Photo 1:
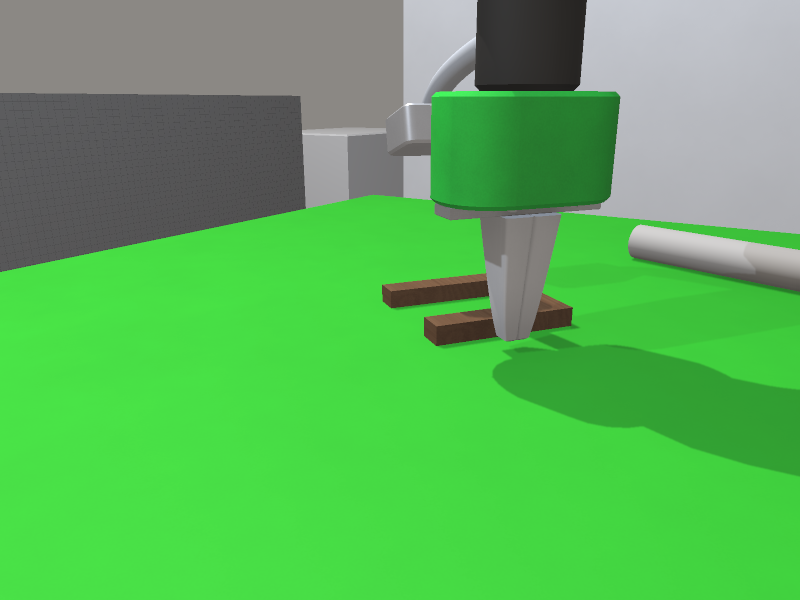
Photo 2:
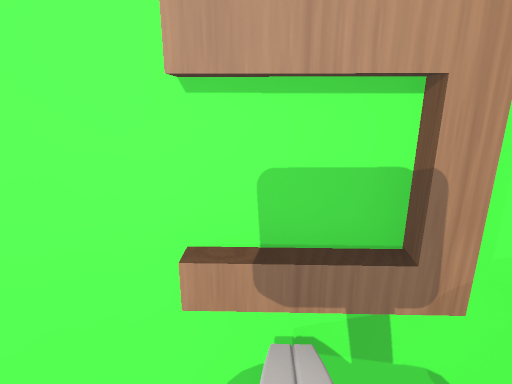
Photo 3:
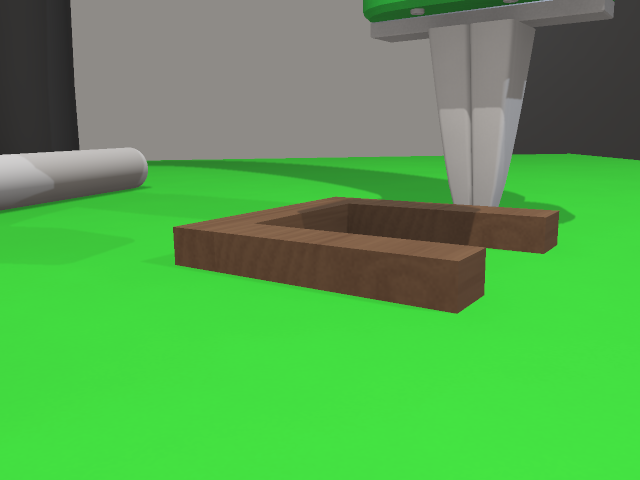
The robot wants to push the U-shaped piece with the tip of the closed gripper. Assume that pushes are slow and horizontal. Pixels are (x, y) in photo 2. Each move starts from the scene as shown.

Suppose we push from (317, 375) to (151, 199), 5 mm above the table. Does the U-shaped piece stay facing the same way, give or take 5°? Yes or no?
No

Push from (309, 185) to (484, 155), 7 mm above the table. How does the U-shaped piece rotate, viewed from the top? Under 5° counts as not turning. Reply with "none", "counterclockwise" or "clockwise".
none

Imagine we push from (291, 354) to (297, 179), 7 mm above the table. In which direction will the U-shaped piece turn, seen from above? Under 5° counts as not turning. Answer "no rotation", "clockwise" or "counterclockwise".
clockwise

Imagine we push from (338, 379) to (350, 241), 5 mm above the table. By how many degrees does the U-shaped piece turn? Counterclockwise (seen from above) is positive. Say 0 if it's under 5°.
0

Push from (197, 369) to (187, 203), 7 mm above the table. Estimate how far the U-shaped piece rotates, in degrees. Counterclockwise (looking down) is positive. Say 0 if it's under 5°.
-24
